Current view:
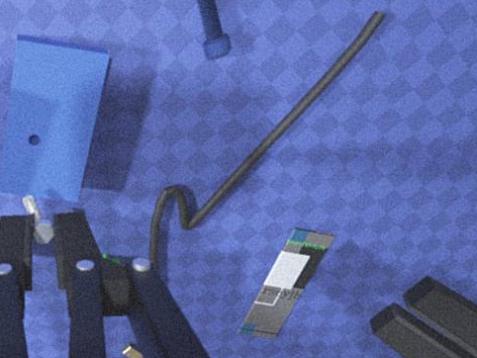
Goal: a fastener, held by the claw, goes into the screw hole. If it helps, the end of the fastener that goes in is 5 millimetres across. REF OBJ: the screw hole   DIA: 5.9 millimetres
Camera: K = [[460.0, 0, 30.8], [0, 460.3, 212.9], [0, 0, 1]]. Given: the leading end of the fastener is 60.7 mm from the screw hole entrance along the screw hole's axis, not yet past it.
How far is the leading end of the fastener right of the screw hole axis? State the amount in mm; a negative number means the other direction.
-2.7
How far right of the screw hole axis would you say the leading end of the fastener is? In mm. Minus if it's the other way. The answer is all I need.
-2.7
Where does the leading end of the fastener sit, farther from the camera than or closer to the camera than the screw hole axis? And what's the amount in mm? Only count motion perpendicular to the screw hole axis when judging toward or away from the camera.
4.0 mm farther
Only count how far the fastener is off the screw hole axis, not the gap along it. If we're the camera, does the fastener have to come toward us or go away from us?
toward us
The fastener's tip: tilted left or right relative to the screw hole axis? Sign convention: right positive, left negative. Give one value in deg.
-11
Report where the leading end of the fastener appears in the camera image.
[28, 200]
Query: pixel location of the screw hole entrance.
[34, 140]
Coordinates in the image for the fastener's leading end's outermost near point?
[28, 195]
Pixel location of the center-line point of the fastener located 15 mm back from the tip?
[36, 216]
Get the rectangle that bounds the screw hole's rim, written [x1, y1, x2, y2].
[28, 135, 39, 146]
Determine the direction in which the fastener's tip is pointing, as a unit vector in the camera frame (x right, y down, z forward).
[-0.19, -0.44, 0.88]
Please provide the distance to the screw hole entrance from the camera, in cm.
24.4 cm
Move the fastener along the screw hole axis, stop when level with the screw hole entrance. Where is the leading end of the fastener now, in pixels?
[29, 148]
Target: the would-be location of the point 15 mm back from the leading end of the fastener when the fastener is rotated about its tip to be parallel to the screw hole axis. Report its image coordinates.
[28, 218]
